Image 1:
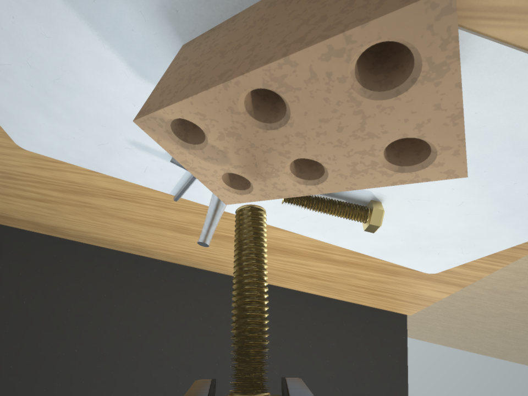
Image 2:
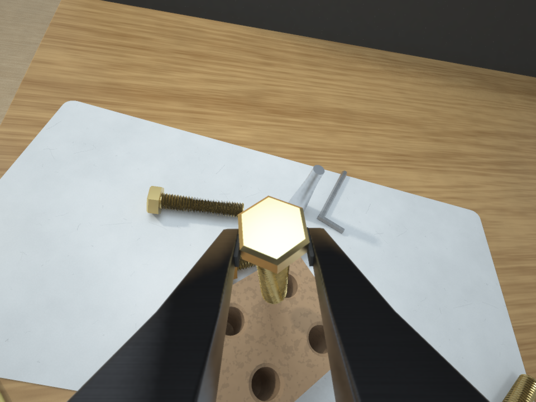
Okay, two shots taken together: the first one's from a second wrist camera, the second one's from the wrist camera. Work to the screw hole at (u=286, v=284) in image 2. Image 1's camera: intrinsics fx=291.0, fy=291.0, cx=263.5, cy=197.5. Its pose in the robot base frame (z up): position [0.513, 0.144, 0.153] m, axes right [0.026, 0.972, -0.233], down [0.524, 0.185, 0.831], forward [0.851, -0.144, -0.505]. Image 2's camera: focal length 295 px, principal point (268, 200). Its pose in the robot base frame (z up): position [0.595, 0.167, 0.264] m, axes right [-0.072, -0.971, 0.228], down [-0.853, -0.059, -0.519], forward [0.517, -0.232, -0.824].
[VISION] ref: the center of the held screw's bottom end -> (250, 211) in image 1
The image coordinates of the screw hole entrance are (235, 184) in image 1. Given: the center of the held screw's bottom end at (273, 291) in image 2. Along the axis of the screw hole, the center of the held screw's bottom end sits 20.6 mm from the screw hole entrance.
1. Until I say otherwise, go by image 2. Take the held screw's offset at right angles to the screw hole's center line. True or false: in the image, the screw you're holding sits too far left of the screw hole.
True

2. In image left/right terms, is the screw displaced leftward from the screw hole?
Yes

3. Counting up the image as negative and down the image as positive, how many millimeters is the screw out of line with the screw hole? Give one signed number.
+11 mm

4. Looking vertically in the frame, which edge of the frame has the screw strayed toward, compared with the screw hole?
The bottom edge
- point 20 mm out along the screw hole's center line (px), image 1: (224, 214)
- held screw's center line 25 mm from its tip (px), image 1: (250, 259)
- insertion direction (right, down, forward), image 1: [0.23, -0.83, 0.50]
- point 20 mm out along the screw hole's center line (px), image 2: (295, 275)
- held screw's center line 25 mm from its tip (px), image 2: (273, 279)
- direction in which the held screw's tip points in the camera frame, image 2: [0.02, 0.53, 0.85]
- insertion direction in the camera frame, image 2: [-0.23, 0.52, 0.82]
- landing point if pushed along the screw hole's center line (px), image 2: (266, 299)
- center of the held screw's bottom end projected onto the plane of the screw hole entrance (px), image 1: (260, 178)
